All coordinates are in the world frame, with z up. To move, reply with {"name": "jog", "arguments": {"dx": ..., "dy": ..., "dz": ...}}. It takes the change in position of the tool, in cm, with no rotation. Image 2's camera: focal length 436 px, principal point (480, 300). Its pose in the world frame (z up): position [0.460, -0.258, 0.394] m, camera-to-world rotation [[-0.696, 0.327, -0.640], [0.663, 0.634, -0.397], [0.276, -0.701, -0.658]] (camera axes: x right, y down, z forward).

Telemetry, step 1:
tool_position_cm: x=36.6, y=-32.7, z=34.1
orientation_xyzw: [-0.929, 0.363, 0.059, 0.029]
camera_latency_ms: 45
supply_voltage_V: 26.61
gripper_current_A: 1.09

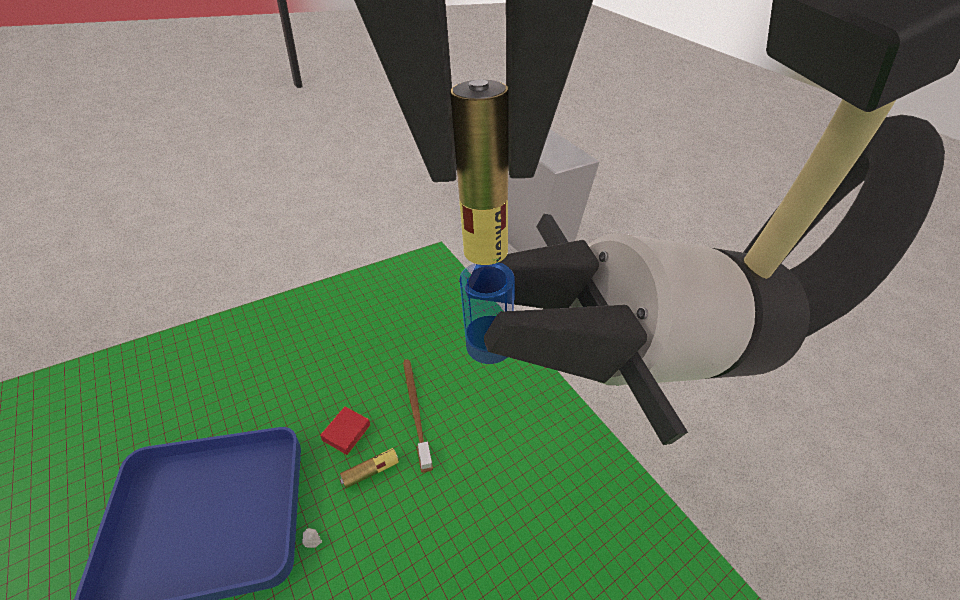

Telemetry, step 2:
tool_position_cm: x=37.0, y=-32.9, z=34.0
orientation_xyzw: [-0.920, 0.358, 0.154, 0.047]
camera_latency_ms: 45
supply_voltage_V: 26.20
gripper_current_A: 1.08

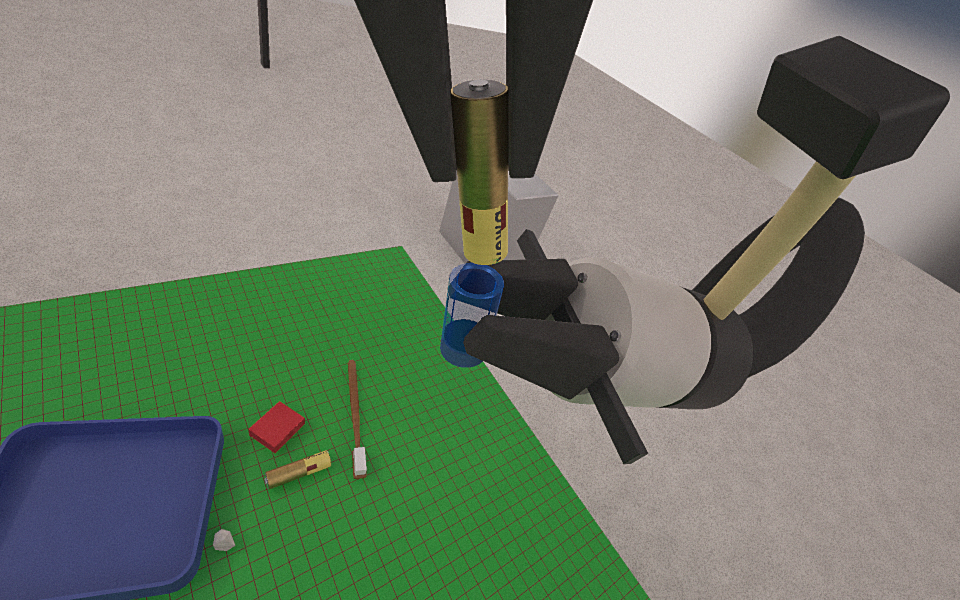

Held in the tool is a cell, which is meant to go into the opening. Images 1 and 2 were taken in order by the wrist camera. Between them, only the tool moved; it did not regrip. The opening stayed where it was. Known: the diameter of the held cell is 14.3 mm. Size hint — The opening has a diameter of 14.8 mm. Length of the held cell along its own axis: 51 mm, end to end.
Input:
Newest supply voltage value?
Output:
26.20 V

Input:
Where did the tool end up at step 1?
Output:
x=36.6, y=-32.7, z=34.1
